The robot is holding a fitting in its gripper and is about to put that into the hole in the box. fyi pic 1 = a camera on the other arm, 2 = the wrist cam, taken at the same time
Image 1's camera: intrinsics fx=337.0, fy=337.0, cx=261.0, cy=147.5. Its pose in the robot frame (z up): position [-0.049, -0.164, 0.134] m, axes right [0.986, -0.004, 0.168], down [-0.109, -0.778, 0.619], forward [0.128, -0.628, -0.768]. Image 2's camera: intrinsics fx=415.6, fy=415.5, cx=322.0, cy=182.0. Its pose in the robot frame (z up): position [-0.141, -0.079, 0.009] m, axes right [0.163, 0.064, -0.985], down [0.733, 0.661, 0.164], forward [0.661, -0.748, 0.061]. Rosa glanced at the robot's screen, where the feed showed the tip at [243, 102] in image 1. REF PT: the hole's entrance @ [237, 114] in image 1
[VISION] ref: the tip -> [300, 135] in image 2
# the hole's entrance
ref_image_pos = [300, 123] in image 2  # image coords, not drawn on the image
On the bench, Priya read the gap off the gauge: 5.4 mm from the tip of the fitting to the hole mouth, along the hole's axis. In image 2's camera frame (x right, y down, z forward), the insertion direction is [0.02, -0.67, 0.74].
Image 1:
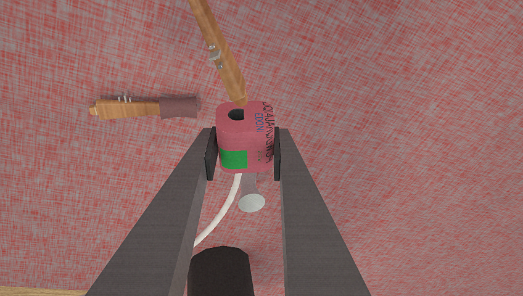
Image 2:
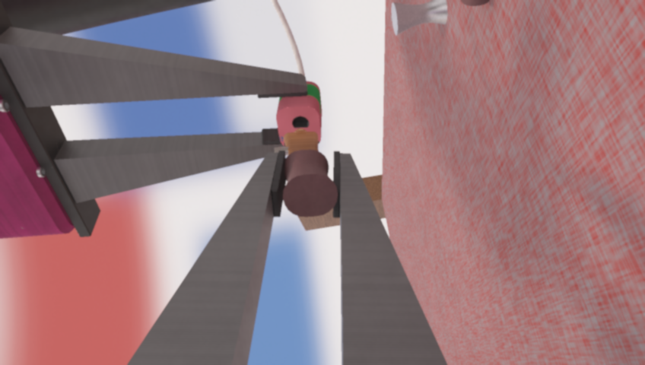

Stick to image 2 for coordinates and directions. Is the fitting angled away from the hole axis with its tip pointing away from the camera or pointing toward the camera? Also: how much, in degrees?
Away, 21°
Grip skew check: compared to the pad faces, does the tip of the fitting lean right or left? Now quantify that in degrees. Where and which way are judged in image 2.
Left, 7°
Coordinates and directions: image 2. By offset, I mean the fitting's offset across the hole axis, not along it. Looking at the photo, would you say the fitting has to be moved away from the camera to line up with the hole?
No
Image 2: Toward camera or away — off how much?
2 mm away from the camera.
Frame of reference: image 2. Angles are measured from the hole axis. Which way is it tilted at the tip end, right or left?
left
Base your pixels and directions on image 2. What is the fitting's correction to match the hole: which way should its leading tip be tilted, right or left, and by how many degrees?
Right, 4 degrees
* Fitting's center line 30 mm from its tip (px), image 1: [209, 26]
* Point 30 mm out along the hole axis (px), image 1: [234, 41]
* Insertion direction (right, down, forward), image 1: [-0.01, 0.72, 0.69]
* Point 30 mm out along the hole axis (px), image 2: [296, 166]
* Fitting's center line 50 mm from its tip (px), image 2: [306, 174]
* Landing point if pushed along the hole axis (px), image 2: [301, 127]
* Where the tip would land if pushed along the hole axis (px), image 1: [244, 114]
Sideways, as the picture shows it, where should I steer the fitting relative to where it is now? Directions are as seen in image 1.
Further left
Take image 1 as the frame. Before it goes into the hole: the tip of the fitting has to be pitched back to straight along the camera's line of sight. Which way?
Away from the lens
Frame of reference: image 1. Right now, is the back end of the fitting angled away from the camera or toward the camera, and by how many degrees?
Away from the camera, 8 degrees
